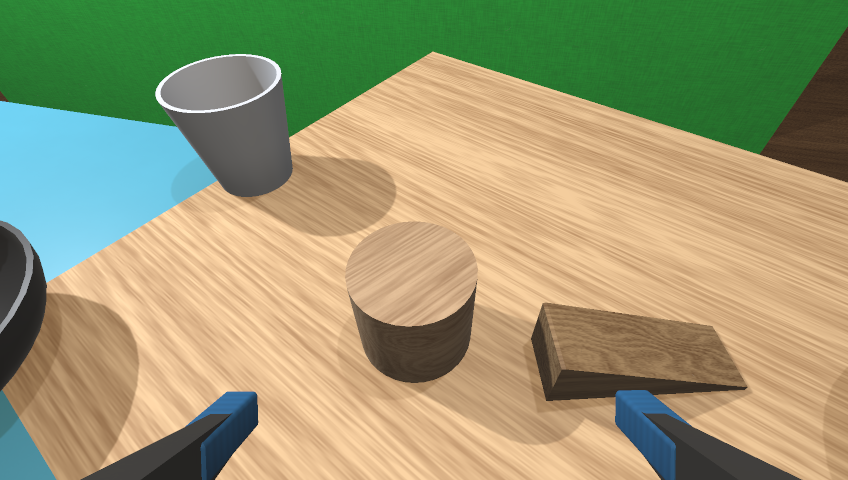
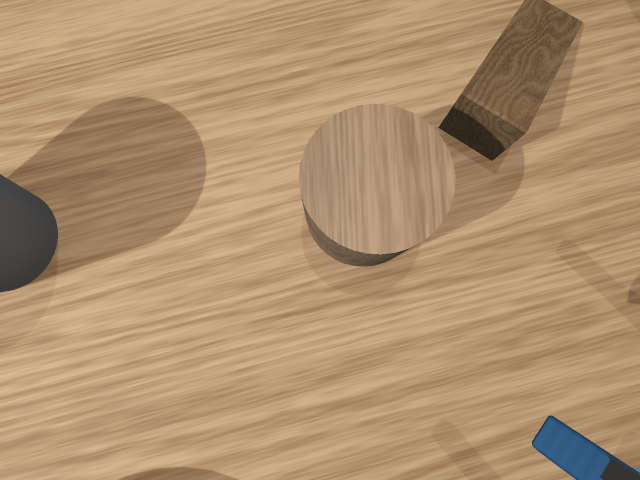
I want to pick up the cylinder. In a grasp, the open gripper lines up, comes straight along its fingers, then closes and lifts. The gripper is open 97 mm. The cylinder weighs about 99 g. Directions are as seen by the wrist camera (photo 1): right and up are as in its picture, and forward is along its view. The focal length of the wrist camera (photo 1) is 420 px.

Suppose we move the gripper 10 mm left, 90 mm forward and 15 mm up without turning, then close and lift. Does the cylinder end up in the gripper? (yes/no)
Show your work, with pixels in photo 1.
Open fingertips: [310, 304] and [509, 302]
Their height above the table: 37 mm
Way in: clear.
The fingers overlap it by 30 mm from their tips.
Width at the pads: 59 mm
Once gripped, the pads press on it about 10° from head-on.
Weight: about 99 g
Center of mass: [413, 302]
The pads can hold that.
Answer: yes

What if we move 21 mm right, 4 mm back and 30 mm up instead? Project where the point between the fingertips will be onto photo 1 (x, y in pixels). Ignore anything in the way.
[514, 301]

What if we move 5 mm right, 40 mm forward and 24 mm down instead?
[444, 430]

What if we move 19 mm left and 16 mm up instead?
[364, 350]
